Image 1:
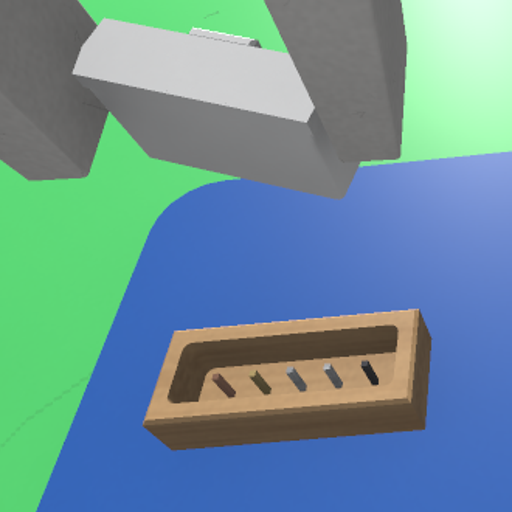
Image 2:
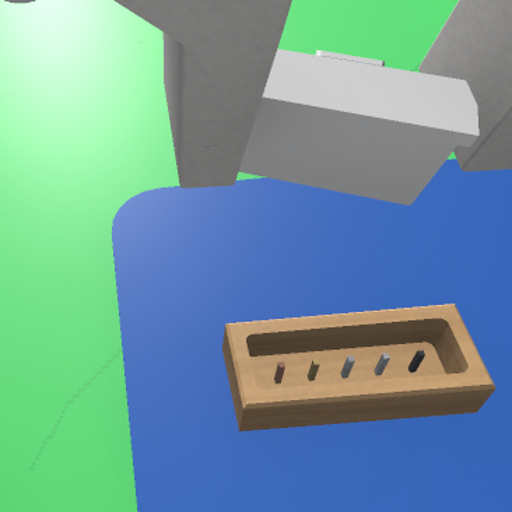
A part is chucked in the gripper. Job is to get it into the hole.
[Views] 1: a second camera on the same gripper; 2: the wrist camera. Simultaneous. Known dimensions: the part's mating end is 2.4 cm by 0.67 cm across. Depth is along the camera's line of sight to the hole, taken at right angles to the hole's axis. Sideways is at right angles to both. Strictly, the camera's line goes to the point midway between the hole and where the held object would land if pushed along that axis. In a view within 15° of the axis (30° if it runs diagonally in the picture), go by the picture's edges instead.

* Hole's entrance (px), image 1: (284, 363)
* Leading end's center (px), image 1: (256, 155)
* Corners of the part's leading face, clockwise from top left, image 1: (176, 111), (366, 152), (343, 202), (146, 158)
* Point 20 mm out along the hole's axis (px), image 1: (202, 253)
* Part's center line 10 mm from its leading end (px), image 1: (220, 99)
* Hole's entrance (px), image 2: (353, 352)
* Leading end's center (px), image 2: (311, 165)
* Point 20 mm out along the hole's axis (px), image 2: (395, 253)
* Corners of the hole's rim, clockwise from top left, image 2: (244, 334), (445, 317), (471, 372), (257, 389)
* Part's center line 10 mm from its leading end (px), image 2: (335, 115)
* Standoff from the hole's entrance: 13.4 mm
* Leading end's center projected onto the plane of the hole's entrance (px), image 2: (296, 231)
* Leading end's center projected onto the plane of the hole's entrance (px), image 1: (298, 229)

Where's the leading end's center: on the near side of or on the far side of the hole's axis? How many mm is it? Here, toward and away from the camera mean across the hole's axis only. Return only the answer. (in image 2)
Far side, 15.6 mm

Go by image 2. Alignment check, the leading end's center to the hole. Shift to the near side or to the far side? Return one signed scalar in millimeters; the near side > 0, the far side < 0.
15.6

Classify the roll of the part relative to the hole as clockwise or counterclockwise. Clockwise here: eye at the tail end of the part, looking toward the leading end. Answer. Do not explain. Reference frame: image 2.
Clockwise

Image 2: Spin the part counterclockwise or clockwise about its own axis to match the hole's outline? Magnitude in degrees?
Counterclockwise, 17.8°

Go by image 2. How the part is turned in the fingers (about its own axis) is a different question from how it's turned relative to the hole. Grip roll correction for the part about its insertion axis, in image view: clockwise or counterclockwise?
counterclockwise

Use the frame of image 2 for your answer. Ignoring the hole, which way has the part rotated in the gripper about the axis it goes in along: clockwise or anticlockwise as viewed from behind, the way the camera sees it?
clockwise

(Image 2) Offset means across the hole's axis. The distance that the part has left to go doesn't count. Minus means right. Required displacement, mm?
-10.9 mm

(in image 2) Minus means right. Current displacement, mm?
10.9 mm

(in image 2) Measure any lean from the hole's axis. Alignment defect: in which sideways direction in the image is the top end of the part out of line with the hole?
Right

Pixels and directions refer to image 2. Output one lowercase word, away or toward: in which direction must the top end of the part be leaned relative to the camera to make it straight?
away

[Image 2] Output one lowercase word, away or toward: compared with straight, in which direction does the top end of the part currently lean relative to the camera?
toward
